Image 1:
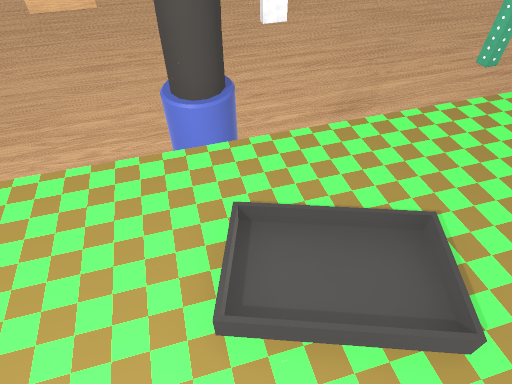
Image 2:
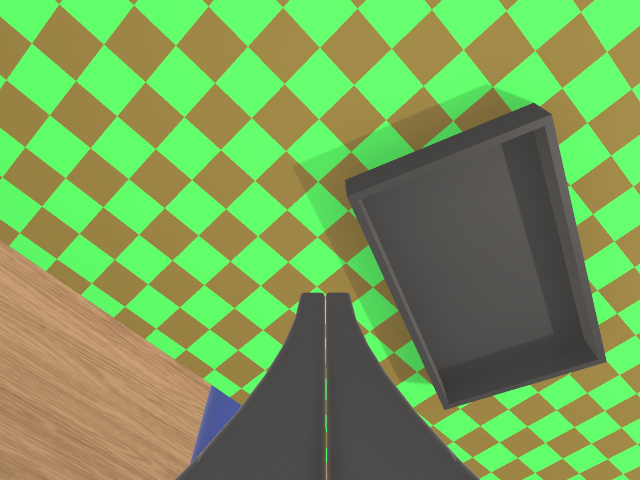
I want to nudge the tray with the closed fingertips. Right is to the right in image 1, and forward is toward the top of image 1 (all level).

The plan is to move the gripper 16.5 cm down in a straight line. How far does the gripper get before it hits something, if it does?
About 15.0 cm
